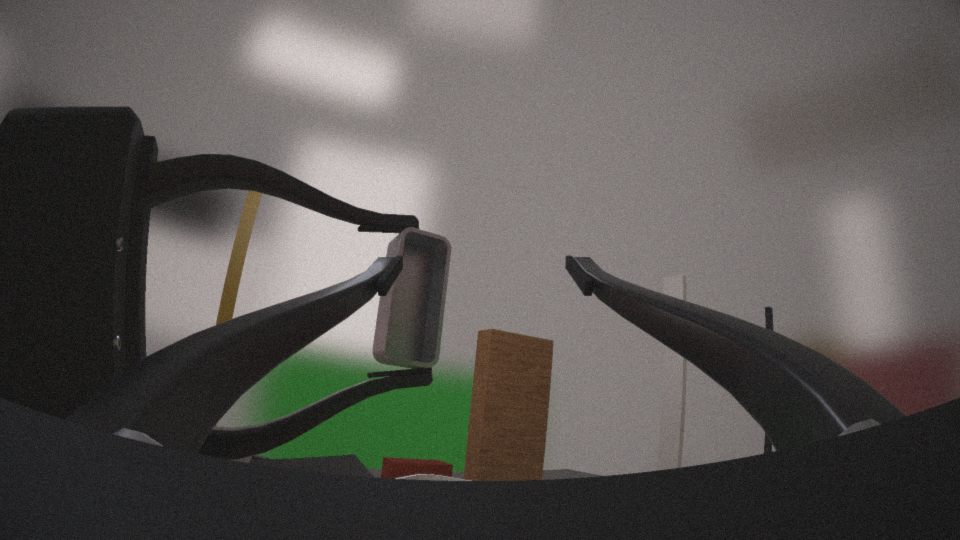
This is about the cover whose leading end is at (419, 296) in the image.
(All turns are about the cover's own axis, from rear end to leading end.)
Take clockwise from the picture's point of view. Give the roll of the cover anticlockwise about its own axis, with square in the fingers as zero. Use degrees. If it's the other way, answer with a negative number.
-13
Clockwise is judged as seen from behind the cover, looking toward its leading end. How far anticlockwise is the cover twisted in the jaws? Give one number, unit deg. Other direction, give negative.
13
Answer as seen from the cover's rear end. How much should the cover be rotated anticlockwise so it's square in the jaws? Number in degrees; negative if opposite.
-13
